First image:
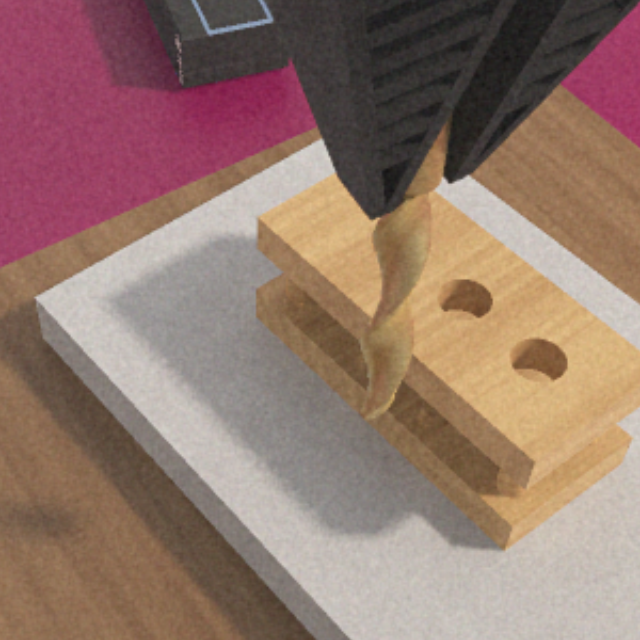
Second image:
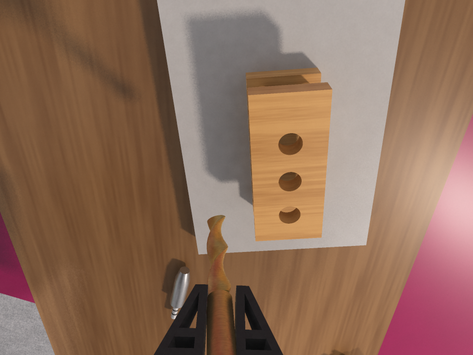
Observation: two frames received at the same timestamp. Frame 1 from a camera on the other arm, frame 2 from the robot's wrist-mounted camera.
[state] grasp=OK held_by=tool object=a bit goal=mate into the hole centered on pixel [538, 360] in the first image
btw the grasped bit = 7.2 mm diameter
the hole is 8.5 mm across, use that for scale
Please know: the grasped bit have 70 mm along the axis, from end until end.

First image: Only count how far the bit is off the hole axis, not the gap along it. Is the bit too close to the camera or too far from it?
Too close

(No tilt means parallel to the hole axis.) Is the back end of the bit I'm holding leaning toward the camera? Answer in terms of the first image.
No.

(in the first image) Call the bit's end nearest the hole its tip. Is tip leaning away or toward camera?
toward

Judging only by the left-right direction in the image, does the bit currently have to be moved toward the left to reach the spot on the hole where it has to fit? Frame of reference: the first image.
No
